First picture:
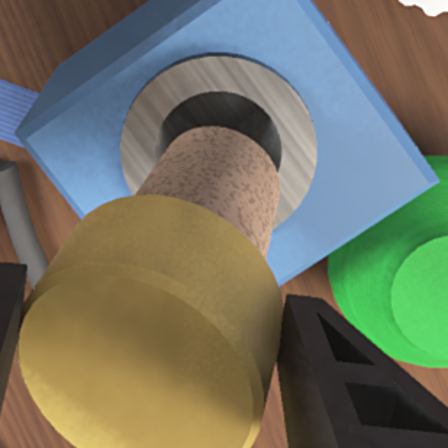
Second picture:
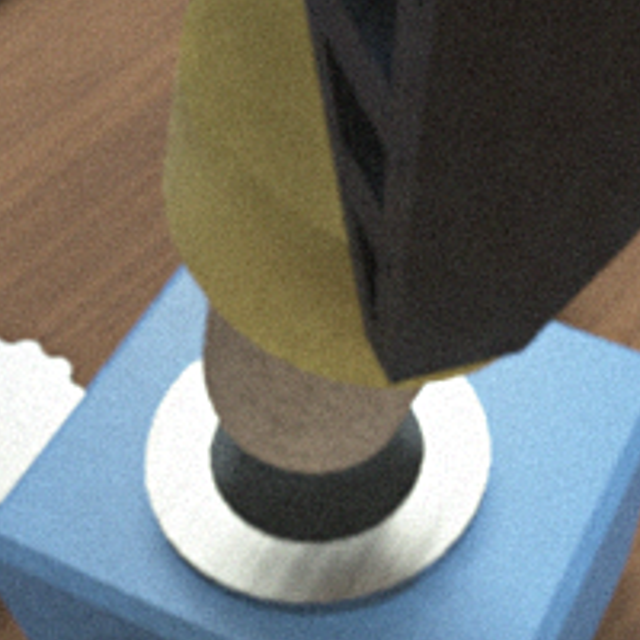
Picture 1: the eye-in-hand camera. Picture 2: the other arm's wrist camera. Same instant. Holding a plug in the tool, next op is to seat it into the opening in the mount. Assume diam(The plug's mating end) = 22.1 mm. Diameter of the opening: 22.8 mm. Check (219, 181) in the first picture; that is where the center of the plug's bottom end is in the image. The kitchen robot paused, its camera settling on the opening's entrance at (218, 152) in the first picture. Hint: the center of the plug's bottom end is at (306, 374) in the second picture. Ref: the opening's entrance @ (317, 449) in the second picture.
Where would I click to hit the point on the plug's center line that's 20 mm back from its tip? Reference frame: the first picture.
(185, 258)

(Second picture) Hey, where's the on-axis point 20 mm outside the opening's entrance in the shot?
(301, 326)

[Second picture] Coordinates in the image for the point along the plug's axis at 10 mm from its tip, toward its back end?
(326, 322)

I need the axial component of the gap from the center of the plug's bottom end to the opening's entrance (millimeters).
13

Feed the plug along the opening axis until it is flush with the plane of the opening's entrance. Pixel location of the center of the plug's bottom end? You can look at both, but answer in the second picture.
(316, 449)

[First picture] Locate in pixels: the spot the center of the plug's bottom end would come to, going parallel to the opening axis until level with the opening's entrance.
(218, 151)

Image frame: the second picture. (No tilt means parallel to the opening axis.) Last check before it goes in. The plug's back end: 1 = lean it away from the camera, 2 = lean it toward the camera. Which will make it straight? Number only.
1

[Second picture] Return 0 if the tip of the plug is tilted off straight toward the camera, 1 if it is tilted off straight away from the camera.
1

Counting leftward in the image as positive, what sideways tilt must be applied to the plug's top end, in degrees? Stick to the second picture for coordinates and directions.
13°

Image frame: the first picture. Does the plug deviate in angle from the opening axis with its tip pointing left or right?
right

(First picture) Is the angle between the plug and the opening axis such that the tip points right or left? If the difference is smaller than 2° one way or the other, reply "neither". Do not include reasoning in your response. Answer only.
right
